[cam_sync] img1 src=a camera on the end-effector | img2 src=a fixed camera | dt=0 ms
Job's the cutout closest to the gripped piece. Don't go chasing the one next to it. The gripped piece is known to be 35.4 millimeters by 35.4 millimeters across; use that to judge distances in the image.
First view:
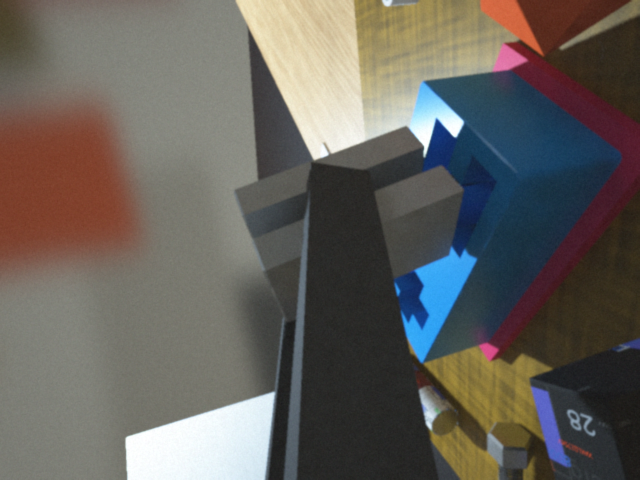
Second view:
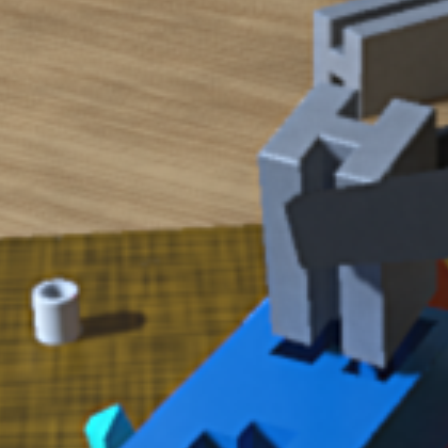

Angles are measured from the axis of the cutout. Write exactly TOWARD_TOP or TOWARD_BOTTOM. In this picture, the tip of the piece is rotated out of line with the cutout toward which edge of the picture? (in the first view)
TOWARD_TOP

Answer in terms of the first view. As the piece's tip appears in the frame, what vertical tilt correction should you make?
Tip tilted down

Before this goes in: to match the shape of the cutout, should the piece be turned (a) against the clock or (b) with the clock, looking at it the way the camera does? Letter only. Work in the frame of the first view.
a

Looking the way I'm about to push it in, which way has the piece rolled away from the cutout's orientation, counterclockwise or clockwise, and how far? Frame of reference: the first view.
Clockwise, 1.7°.

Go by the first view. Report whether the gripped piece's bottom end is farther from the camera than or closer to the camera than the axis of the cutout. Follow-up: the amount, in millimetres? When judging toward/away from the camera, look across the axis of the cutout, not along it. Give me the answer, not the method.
closer, 0.2 mm

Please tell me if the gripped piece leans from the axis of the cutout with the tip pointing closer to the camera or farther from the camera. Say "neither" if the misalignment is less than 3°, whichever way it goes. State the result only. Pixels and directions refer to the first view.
closer

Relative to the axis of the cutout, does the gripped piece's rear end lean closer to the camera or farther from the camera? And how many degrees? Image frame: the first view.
farther, 6.6°
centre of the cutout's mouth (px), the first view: (448, 188)
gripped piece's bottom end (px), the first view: (430, 191)
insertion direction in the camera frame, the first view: [0.95, -0.21, 0.25]
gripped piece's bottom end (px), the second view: (354, 313)
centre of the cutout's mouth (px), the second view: (354, 337)
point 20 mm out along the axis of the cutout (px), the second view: (355, 277)
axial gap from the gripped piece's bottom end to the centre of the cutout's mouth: 7.7 mm
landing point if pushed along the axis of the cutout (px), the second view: (354, 336)
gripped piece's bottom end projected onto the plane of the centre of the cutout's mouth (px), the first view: (448, 187)
